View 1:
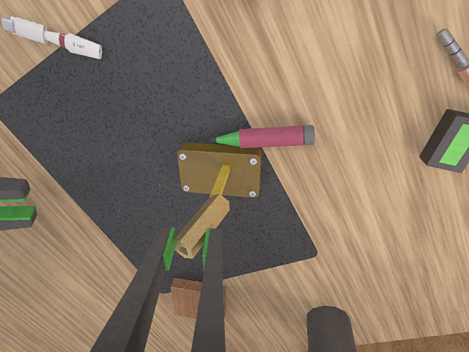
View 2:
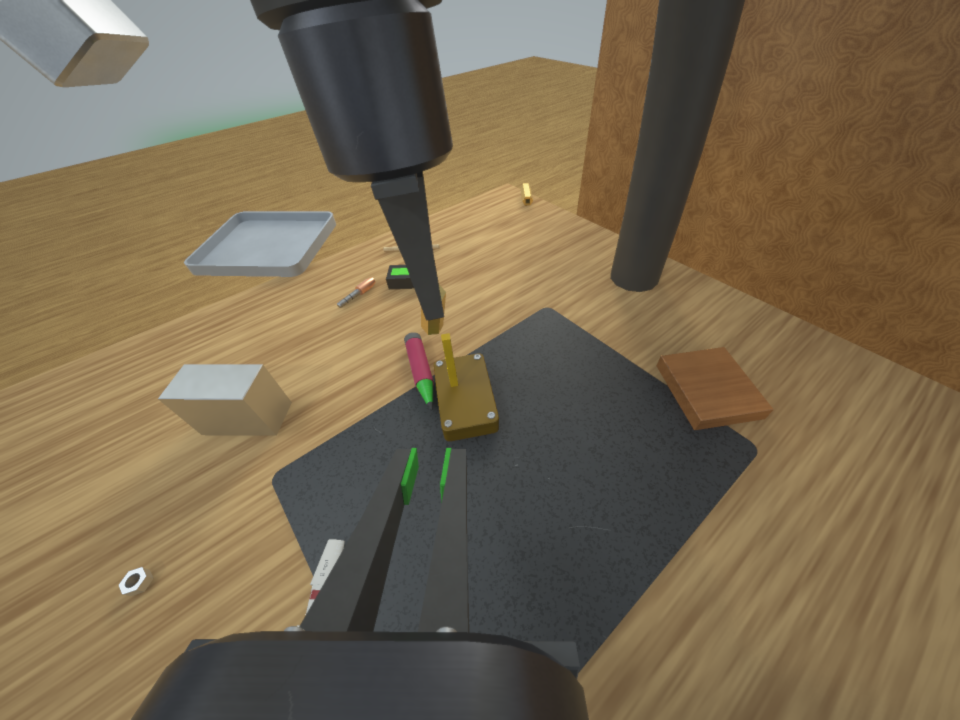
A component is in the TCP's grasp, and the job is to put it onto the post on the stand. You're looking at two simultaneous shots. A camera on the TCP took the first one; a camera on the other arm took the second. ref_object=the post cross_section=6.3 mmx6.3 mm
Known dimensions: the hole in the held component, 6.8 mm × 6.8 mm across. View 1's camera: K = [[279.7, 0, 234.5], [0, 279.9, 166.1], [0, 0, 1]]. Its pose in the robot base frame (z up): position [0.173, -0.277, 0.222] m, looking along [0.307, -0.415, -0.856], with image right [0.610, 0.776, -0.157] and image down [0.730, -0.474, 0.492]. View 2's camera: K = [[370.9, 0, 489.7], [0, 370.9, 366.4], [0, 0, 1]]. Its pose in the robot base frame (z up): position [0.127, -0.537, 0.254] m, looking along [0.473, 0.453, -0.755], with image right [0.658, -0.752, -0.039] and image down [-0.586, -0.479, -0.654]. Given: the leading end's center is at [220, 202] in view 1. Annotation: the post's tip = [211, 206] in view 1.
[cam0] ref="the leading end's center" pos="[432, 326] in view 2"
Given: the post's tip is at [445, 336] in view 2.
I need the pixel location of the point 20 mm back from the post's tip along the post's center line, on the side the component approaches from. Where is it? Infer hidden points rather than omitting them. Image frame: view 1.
[204, 225]

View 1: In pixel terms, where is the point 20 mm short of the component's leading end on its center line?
[204, 222]

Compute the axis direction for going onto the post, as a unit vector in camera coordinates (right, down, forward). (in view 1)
[0.16, -0.49, 0.86]

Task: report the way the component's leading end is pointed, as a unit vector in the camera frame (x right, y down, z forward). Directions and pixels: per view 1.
[0.48, -0.55, 0.68]

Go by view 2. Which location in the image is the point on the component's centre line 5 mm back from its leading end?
[432, 322]

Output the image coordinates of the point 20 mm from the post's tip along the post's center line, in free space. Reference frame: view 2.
[441, 315]

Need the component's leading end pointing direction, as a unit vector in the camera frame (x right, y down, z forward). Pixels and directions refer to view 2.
[-0.16, 0.38, 0.91]

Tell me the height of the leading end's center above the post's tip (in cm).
0.5

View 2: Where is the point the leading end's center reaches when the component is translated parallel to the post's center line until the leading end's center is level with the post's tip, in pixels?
[433, 331]

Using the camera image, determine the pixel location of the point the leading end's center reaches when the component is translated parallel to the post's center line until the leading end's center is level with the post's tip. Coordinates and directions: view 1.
[222, 197]

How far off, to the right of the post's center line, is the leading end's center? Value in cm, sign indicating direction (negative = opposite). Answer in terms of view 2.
-0.8

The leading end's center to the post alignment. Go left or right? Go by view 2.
right

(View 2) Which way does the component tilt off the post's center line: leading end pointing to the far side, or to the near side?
far side

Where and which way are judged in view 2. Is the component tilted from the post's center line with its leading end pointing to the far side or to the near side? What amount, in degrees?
20 degrees to the far side

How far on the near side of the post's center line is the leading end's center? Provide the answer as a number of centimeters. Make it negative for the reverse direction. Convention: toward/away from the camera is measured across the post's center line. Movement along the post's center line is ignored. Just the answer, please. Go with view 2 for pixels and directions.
-0.8

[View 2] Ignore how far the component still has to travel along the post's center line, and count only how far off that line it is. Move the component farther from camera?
No

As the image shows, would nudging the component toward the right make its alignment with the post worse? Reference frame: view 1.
Yes

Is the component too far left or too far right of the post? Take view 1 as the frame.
right

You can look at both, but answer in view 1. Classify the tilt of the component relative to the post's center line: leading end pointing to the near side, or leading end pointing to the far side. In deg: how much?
14 degrees to the near side

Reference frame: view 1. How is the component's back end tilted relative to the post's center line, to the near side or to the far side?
far side
